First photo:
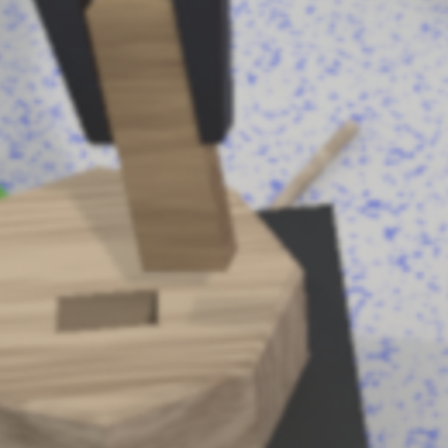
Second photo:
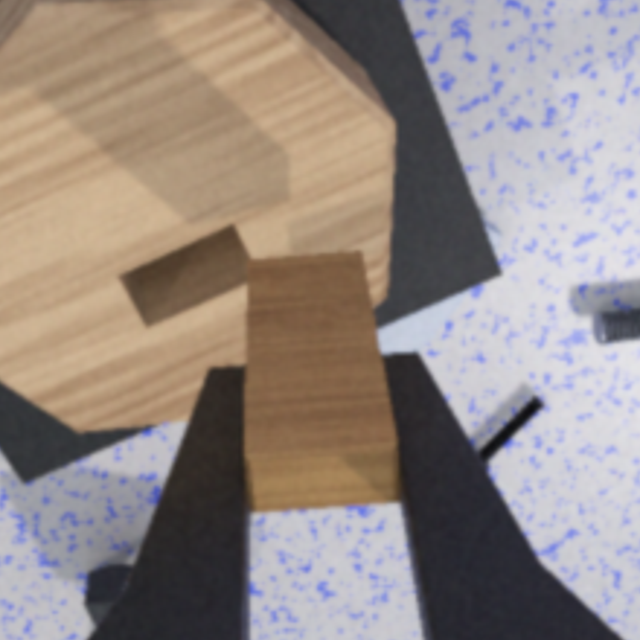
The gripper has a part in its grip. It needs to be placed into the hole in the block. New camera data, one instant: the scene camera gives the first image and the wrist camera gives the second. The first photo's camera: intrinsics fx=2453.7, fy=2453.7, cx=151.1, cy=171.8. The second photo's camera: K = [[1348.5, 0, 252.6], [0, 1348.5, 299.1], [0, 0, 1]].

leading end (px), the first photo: (190, 263)
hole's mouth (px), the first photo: (107, 310)
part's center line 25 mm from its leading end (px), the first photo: (168, 155)
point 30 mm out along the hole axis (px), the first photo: (92, 196)
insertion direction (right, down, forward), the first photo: [0.08, 0.79, 0.61]
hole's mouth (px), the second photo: (189, 276)
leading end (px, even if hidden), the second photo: (306, 277)
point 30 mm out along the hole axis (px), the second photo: (211, 377)
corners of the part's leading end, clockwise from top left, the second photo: (252, 261), (357, 253), (360, 293), (256, 301)
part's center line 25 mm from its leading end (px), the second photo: (312, 348)
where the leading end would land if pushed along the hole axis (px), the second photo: (293, 241)
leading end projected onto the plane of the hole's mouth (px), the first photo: (195, 309)

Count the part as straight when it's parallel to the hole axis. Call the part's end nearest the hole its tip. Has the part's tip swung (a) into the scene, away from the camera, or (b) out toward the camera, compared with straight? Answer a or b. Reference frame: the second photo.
a

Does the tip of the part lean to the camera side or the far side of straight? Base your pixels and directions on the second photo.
It leans to the far side, by 8°.

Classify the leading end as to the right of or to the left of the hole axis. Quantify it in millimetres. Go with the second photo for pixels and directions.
18.1 mm right

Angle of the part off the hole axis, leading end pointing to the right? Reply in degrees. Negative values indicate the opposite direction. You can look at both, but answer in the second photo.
7

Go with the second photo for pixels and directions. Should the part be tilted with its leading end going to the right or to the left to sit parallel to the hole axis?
left

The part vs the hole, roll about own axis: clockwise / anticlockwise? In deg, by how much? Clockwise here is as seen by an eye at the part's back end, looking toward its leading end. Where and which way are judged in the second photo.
18° clockwise

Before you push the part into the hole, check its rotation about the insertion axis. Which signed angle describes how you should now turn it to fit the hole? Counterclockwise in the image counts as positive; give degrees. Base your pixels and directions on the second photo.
+18°

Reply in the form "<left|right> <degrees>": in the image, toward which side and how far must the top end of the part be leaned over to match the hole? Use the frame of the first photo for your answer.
right 5

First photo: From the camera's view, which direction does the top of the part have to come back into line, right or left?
Right

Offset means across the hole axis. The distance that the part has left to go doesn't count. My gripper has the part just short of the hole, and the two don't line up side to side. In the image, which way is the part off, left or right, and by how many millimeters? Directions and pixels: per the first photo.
Right, 18.0 mm

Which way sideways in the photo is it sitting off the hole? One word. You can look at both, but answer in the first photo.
right
